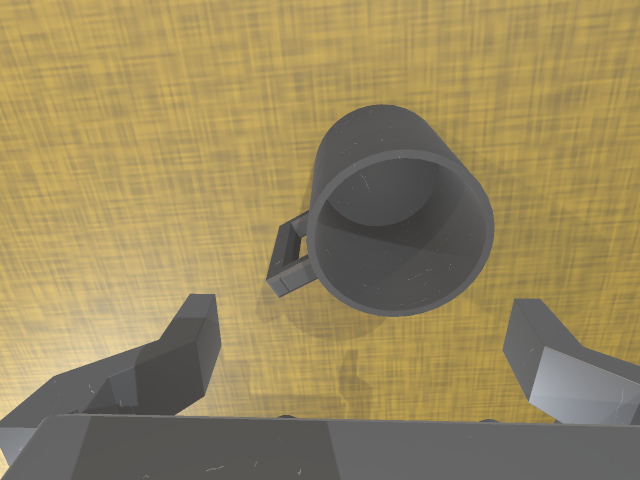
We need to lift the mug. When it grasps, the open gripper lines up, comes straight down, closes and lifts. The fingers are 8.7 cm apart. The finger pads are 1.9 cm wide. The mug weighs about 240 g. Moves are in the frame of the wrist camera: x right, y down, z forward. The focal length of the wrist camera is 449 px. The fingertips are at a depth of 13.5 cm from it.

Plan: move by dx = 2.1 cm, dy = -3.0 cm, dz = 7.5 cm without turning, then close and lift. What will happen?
It's held firmly, and lifts cleanly.
